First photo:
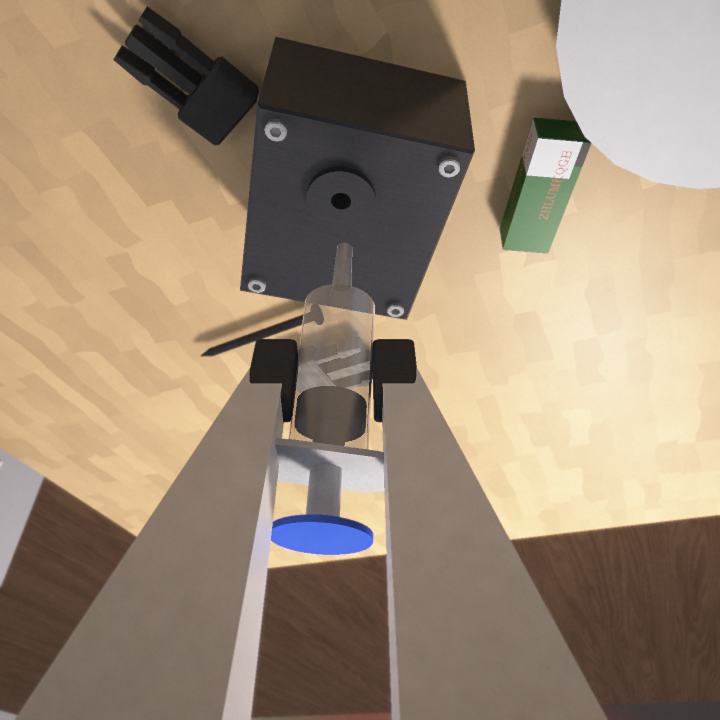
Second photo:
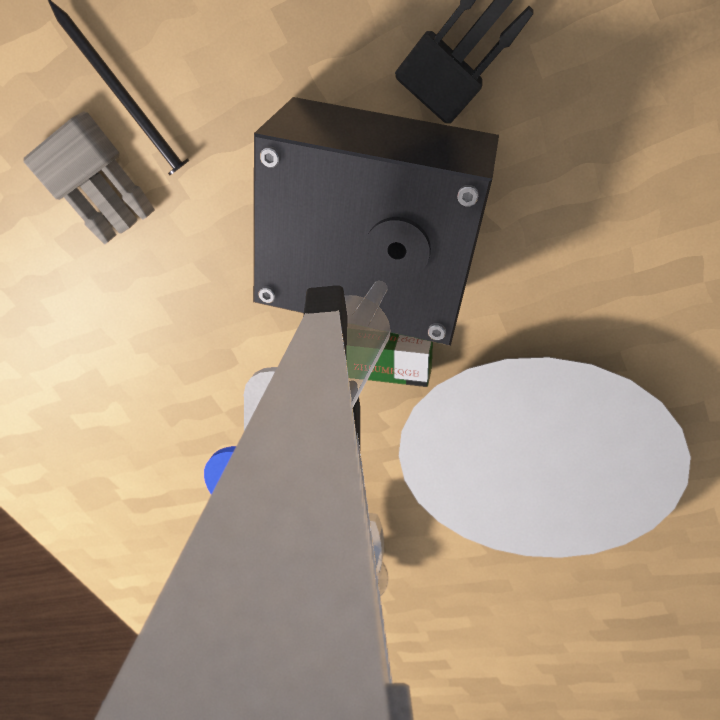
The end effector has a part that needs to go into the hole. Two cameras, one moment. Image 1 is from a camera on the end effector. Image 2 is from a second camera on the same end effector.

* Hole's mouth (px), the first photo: (340, 201)
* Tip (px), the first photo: (344, 248)
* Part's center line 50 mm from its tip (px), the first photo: (331, 412)
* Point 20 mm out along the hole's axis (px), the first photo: (336, 248)
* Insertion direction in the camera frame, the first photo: [0.04, -0.77, 0.63]
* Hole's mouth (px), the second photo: (396, 250)
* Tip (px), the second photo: (380, 287)
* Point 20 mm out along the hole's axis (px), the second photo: (384, 284)
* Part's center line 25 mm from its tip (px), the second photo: (350, 336)
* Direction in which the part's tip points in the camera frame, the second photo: [0.32, -0.58, 0.75]
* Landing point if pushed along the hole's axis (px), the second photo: (392, 256)
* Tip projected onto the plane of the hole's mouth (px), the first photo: (348, 206)

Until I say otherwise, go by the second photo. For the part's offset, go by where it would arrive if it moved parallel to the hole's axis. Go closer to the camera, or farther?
Closer.

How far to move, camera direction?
2.5 mm toward the camera.

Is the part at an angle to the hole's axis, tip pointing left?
No

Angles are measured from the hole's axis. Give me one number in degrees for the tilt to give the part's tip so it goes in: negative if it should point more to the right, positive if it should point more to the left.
+6°

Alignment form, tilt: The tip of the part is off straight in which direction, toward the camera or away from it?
The tip is off straight by 2° toward the camera.

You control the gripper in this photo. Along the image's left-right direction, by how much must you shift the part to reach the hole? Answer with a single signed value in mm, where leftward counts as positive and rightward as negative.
-0.7 mm

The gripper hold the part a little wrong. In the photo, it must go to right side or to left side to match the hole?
Right side
